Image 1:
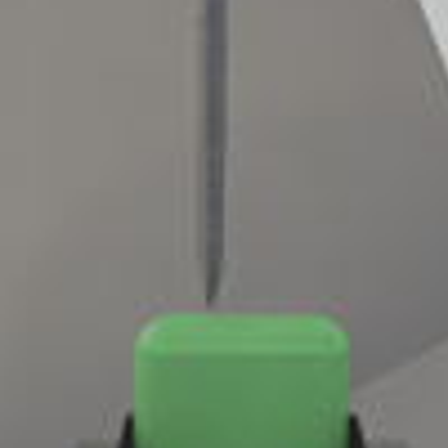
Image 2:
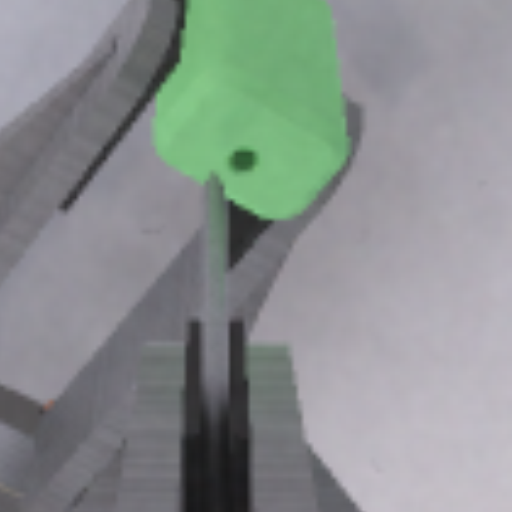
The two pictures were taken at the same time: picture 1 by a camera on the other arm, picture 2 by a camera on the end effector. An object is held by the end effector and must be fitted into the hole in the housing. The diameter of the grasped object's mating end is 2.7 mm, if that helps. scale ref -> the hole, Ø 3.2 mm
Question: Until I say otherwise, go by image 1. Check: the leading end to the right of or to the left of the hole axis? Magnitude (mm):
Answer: Left, 3.1 mm
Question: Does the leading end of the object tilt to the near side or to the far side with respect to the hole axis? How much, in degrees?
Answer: 0°
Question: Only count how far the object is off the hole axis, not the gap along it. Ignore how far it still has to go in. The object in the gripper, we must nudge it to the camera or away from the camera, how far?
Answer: Away from the camera, 1.9 mm.
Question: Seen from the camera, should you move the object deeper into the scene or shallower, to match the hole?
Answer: Deeper
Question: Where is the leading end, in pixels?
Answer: (210, 307)
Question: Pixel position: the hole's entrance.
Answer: (241, 326)
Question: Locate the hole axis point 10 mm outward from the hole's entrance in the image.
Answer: (242, 227)
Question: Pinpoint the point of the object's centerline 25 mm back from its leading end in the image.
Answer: (211, 56)
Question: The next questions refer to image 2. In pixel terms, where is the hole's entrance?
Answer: (244, 161)
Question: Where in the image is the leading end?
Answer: (213, 171)
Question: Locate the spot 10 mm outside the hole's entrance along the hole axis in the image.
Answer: (245, 209)
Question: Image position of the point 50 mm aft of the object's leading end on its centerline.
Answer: (215, 465)
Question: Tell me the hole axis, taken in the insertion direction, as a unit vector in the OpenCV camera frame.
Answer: [0.00, -0.56, 0.83]
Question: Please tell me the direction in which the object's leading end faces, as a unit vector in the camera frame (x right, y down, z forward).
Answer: [-0.01, -0.55, 0.83]
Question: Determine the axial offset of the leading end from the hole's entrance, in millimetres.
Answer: 2.1 mm
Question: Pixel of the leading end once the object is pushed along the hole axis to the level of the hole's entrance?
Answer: (213, 161)
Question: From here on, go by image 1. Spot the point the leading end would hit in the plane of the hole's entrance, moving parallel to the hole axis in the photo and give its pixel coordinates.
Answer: (210, 329)
